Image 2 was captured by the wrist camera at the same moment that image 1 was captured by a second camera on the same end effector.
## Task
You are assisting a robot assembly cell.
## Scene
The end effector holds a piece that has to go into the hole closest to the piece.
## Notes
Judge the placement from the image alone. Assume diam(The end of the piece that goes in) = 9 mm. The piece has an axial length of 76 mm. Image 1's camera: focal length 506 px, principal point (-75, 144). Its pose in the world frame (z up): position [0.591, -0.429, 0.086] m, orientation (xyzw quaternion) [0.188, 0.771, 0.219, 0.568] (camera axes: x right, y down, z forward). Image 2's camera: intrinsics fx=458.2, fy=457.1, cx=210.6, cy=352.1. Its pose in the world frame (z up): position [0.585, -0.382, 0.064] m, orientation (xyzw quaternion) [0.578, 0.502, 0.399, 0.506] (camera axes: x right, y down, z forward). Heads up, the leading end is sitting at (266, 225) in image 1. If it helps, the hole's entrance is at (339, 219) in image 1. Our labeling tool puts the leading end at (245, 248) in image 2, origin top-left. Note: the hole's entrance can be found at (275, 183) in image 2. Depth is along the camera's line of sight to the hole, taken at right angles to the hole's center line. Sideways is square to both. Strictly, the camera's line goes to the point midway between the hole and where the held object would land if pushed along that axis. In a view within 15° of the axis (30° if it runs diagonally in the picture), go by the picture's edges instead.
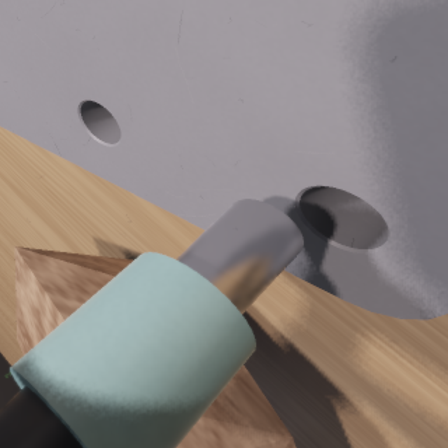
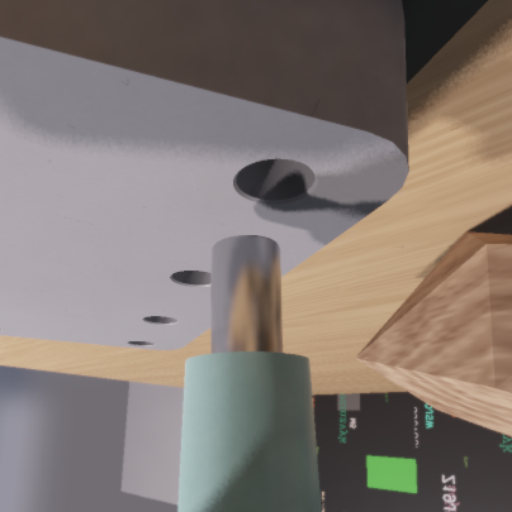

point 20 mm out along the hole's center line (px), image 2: (271, 340)
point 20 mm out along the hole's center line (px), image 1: (239, 321)
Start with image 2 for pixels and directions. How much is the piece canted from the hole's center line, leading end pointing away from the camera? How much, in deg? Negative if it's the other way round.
-1
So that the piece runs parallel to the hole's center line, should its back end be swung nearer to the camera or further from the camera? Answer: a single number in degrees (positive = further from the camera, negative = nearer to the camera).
-1
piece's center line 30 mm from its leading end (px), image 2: (248, 485)
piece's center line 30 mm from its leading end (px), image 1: (106, 389)
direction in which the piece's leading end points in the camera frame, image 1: [0.77, -0.59, 0.24]
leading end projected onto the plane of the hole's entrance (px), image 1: (300, 193)
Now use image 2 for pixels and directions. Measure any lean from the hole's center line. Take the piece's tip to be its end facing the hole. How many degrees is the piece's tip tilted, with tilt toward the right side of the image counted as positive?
-3°
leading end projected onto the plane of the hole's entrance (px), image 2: (247, 198)
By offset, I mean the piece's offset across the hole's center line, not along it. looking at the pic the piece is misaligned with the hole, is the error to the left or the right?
to the left
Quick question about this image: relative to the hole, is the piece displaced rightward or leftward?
It's displaced leftward.
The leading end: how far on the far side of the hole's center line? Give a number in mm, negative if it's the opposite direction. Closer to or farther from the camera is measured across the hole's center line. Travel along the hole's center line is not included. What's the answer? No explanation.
3.6
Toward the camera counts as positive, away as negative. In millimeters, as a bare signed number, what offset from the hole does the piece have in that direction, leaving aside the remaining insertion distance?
-3.6
